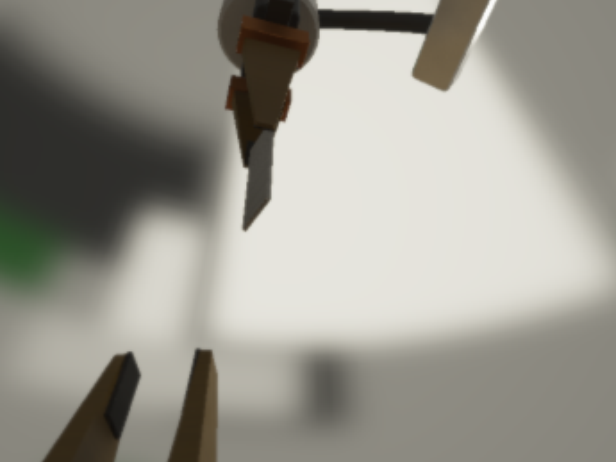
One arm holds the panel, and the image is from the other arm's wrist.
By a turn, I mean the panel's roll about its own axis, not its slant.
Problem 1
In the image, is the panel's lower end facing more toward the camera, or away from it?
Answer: toward
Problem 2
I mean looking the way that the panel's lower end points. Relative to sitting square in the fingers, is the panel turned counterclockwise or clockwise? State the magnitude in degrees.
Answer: 16° counterclockwise
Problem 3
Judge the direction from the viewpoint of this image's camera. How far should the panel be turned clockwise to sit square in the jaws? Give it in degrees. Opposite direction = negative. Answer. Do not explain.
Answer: -16
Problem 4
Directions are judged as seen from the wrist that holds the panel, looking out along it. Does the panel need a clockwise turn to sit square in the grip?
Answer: yes
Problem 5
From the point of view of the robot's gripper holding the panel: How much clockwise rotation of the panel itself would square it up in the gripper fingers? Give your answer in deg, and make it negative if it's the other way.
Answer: 16
